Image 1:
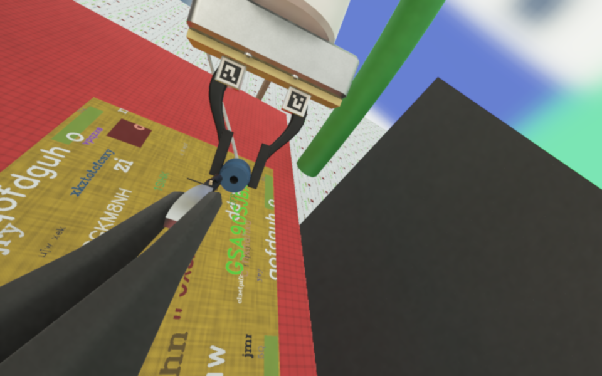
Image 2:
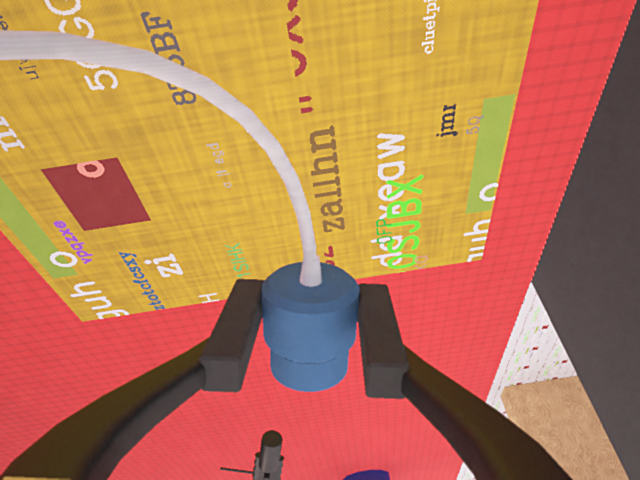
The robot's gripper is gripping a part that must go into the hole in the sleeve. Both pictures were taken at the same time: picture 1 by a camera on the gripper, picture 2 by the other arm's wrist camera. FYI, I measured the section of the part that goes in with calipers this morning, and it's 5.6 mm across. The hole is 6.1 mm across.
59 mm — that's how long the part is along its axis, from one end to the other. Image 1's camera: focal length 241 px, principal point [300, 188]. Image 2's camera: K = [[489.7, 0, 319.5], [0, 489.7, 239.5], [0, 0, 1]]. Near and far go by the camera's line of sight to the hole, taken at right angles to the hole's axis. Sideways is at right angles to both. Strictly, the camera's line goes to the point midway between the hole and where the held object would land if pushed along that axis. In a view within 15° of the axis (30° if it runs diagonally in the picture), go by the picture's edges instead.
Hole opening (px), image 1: [233, 179]
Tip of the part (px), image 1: [218, 178]
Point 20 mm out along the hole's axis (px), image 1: [230, 188]
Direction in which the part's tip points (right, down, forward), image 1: [-0.02, -0.34, 0.94]
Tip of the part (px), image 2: [272, 438]
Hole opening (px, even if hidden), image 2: [309, 364]
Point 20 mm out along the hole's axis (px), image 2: [308, 424]
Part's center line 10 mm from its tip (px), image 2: [268, 463]
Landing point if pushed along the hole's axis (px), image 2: [270, 375]
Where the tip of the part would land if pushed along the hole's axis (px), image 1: [222, 169]
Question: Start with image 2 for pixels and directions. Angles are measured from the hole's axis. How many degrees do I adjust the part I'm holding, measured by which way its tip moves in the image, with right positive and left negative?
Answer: -7°
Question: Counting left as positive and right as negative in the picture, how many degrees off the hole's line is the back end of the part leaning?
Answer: 7°
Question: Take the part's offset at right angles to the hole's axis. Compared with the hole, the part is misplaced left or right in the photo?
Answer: Left
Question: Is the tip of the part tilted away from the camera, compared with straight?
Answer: No
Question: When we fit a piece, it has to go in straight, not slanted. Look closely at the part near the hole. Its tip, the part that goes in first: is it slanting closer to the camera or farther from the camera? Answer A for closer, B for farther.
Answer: A
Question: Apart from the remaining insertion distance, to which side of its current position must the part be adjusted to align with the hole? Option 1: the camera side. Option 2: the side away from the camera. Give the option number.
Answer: 2
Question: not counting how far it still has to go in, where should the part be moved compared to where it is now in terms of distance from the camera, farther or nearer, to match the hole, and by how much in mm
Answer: farther, 3.8 mm
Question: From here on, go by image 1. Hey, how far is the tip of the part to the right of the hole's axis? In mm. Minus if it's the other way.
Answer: -9.4
